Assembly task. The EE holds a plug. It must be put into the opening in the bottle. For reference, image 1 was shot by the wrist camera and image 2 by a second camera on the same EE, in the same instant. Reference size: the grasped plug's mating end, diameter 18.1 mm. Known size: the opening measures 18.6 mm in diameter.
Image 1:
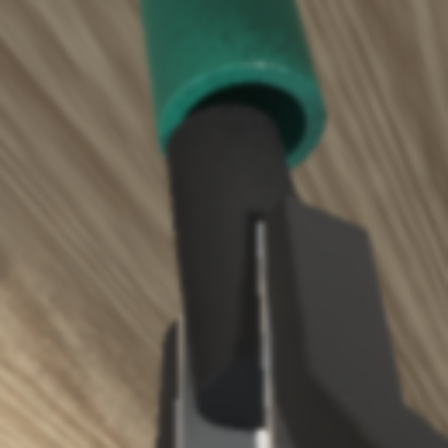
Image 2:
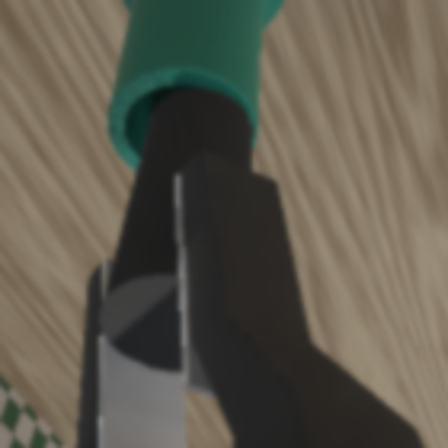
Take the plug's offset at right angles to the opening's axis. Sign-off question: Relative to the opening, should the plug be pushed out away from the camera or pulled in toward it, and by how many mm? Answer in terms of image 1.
In toward the camera, 1 mm

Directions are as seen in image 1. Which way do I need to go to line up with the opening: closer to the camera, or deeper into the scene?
Closer to the camera.

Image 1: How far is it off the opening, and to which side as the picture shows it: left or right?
3 mm to the left

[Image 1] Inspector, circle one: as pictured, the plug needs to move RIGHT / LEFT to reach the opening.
Right

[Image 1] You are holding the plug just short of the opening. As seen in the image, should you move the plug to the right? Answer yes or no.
Yes
